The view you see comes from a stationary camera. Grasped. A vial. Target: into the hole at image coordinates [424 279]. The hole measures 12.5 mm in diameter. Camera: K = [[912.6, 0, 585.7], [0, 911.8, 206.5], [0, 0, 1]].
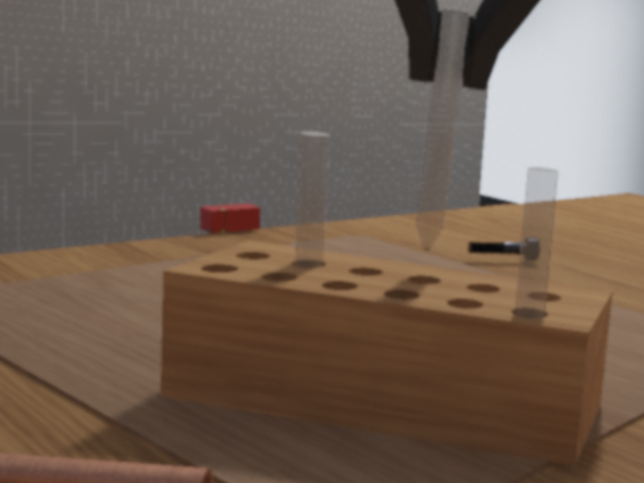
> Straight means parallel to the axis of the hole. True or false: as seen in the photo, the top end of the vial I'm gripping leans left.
False

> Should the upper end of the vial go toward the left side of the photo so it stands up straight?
Yes

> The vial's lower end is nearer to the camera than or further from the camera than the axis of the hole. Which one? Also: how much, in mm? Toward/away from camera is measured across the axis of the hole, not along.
Unclear from this view: probably between 9.0 mm further and 19.0 mm further. A closer look or another angle would help.
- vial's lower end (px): (426, 249)
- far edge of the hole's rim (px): (424, 275)
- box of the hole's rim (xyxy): [407, 275, 441, 284]
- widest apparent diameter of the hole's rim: 34 px
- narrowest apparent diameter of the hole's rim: 9 px
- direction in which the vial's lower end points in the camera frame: [-0.15, 0.98, 0.15]

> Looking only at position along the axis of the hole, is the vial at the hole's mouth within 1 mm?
no
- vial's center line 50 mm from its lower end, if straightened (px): (436, 117)
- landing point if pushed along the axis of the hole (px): (425, 272)
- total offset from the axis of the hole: 10.6 mm
